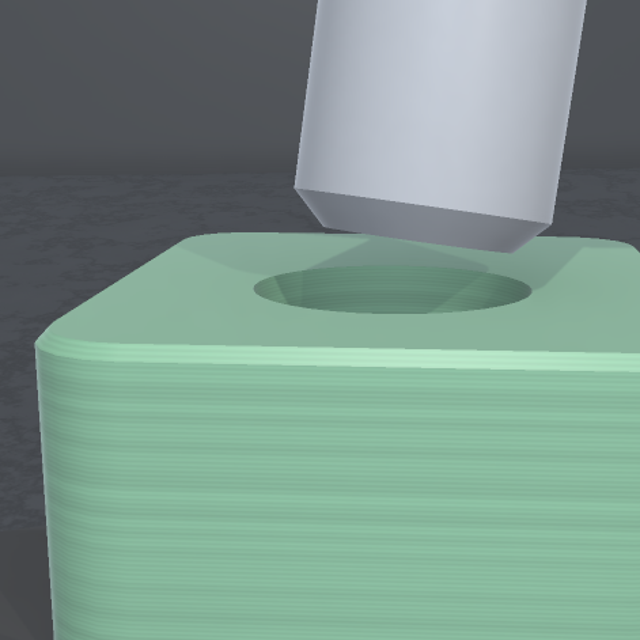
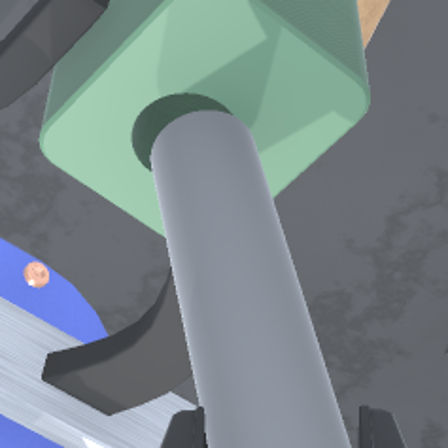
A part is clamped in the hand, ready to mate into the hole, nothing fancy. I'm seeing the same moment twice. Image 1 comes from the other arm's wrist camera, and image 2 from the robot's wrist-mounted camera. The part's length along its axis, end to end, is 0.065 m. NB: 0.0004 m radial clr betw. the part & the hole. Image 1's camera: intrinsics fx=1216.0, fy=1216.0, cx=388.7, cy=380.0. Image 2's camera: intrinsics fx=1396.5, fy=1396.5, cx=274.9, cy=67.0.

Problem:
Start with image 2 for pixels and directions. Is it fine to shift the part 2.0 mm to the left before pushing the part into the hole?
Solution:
Not yet. Swing the part's back end 9.8° to the left, pivoting on its leading end. Then make that move, and push it straight in.
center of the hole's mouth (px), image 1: (392, 287)
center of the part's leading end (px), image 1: (418, 239)
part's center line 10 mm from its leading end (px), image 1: (445, 48)
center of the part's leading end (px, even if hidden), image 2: (201, 146)
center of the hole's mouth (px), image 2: (186, 138)
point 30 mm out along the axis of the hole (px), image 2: (177, 290)
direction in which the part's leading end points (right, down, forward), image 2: [-0.19, -0.52, 0.83]
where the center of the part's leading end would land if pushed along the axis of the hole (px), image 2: (201, 136)
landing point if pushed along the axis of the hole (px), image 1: (417, 282)
